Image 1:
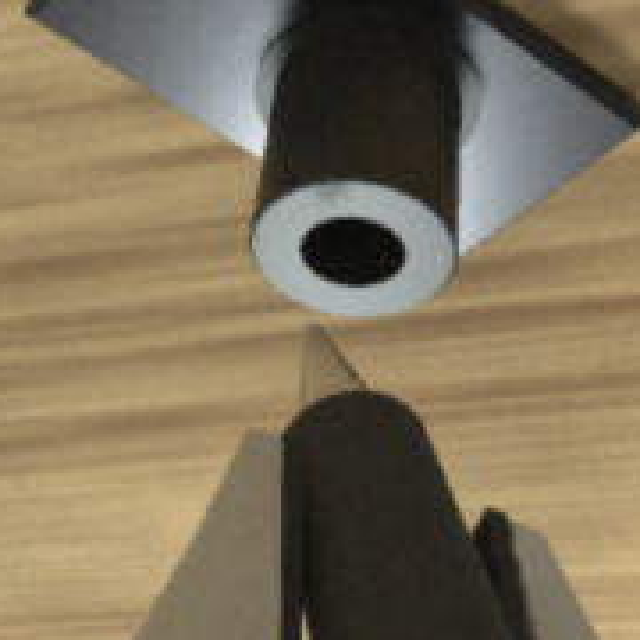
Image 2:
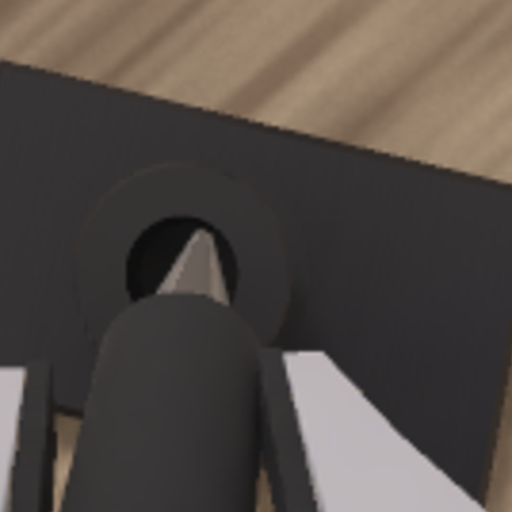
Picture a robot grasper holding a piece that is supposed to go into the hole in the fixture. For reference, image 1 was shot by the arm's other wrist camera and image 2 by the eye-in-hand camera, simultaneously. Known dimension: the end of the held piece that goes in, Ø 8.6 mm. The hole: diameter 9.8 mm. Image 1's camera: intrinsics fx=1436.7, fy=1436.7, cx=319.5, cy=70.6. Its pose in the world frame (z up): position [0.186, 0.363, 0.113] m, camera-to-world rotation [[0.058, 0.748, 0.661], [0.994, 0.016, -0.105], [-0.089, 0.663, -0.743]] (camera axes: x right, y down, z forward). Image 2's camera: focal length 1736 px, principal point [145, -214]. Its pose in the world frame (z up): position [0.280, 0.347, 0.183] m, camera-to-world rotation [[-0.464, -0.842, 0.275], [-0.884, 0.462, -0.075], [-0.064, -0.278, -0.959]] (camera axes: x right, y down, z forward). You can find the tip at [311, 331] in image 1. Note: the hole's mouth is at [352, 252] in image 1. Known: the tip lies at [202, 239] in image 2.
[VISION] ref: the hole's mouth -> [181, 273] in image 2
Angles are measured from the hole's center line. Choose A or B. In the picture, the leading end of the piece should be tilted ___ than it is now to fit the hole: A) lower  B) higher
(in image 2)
A

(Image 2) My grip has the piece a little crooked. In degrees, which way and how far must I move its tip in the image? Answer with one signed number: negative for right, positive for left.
2.8°

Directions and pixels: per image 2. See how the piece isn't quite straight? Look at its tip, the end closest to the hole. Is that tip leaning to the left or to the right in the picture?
Right

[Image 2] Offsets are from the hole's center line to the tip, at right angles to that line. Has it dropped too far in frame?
No
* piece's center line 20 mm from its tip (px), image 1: [351, 458]
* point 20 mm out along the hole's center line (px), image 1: [335, 440]
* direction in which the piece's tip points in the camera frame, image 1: [-0.15, -0.30, 0.94]
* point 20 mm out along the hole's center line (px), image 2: [170, 271]
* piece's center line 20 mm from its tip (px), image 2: [182, 366]
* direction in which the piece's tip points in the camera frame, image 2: [0.11, -0.20, 0.97]
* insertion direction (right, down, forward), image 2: [0.06, 0.28, 0.96]
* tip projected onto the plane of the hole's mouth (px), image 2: [205, 242]
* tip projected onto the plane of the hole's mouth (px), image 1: [319, 261]

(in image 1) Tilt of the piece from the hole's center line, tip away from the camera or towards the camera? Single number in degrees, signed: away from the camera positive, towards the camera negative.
+25.0

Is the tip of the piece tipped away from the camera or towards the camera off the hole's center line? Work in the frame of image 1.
away

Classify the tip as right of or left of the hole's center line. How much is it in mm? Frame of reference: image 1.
2.9 mm left

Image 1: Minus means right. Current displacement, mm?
2.9 mm
